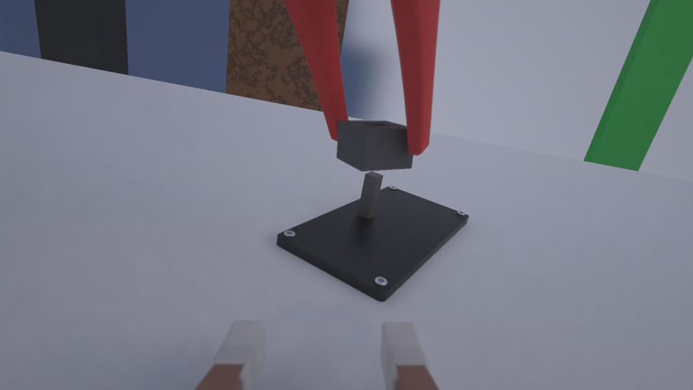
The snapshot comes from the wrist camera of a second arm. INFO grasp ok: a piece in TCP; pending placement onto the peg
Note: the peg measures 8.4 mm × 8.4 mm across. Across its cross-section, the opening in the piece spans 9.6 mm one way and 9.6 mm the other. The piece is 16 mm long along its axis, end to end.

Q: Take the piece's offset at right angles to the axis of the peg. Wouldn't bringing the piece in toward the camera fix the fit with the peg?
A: No

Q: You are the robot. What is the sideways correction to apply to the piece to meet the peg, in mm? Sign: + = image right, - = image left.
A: +1.8 mm

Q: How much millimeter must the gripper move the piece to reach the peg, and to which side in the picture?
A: 1.8 mm to the right

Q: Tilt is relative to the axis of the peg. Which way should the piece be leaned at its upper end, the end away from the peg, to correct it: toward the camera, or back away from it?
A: Toward the camera

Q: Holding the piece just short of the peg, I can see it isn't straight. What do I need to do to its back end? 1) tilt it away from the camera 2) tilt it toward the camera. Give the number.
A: 2

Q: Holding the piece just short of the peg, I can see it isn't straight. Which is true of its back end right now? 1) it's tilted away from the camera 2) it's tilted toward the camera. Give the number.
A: 1

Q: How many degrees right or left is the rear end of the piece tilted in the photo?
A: 6.4° left.

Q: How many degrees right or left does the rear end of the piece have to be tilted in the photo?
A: 6.4° right.
